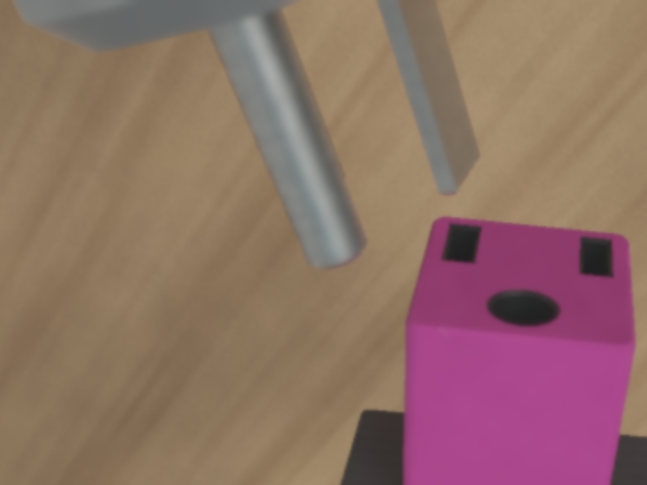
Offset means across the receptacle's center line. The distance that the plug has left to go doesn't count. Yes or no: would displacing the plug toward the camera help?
No
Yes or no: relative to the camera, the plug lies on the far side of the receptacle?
No
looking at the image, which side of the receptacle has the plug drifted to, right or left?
left
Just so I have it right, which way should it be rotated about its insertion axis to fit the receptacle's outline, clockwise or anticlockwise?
Anticlockwise
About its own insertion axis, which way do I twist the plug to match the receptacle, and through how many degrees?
Counterclockwise, through 13 degrees.
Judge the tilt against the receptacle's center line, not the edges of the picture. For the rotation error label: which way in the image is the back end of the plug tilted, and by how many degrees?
Left, 19°
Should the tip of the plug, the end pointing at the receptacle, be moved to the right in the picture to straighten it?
No
